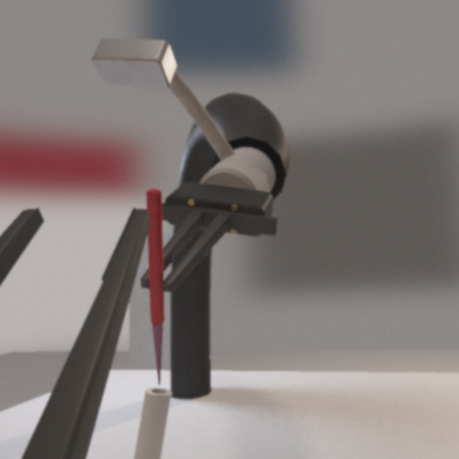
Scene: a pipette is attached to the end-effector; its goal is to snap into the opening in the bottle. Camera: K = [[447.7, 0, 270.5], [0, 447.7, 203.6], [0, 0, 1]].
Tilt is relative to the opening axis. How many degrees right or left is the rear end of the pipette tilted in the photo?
9° left.
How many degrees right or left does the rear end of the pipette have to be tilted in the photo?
9° right.
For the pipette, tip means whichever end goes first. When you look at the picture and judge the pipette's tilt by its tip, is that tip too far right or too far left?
The tip is too far right.
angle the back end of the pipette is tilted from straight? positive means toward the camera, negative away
+23°
